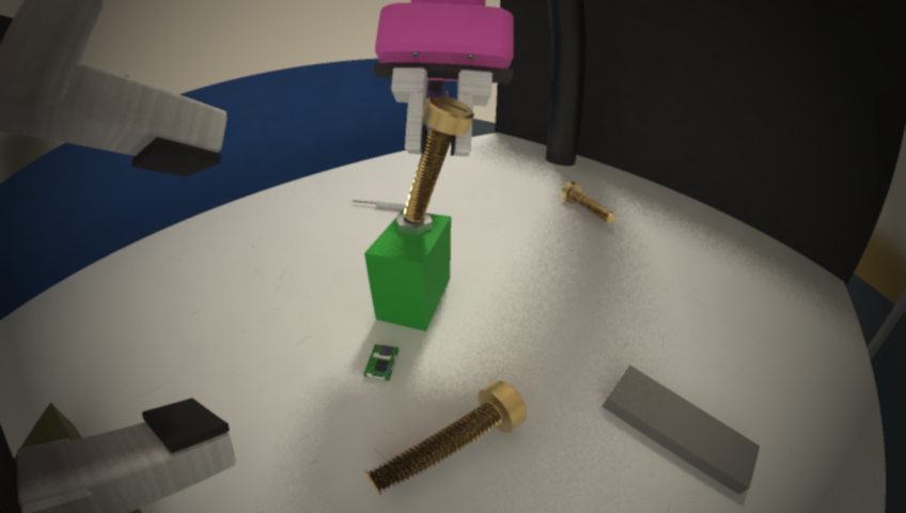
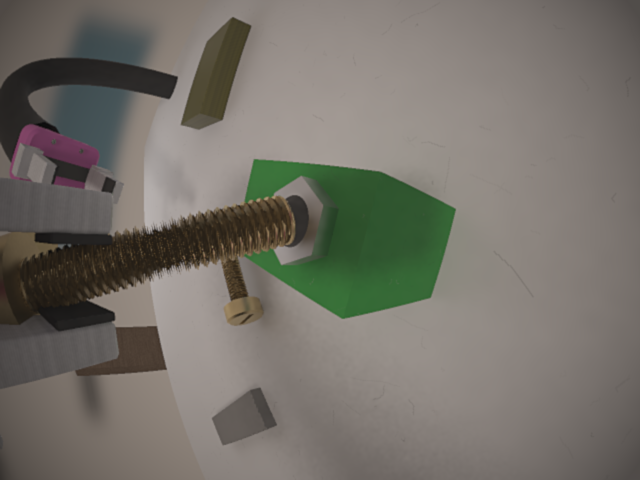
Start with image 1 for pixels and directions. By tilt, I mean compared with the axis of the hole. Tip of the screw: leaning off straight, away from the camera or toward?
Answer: Away
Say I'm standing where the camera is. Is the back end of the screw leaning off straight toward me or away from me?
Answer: Toward
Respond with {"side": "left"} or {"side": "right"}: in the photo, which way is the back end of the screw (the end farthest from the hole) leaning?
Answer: {"side": "right"}
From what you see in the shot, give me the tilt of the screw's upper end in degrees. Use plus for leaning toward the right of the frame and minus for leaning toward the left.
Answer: 16°
